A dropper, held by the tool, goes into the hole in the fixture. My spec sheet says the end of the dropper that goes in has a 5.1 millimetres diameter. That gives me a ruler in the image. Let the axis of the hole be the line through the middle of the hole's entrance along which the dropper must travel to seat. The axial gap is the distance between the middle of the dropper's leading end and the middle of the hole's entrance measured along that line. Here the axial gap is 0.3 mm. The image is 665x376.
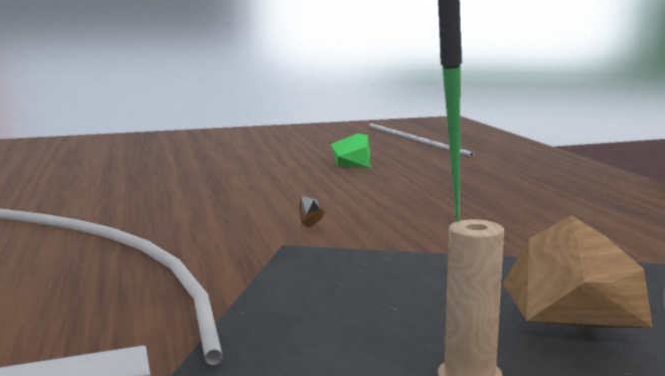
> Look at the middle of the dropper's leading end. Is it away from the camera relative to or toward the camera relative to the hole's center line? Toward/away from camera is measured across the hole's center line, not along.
Away

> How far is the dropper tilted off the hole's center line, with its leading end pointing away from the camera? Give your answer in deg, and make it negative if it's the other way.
11

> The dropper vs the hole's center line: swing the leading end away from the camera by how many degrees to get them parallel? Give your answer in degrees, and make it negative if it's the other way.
-11

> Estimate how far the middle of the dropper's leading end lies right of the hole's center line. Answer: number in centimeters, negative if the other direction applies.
-0.57

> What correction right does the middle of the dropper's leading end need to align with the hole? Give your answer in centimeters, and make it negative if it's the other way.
0.57

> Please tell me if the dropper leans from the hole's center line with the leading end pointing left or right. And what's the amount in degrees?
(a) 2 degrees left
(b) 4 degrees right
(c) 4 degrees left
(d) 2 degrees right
b

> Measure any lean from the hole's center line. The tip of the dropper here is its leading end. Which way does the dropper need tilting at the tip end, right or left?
Left

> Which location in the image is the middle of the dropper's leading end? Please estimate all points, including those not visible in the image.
(457, 221)

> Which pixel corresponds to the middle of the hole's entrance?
(476, 227)

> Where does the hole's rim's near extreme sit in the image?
(476, 230)

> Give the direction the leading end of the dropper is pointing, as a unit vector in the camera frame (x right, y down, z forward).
[0.09, 0.87, 0.48]

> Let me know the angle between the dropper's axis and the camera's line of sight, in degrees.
62

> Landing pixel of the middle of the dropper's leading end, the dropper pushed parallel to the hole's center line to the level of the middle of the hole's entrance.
(457, 222)
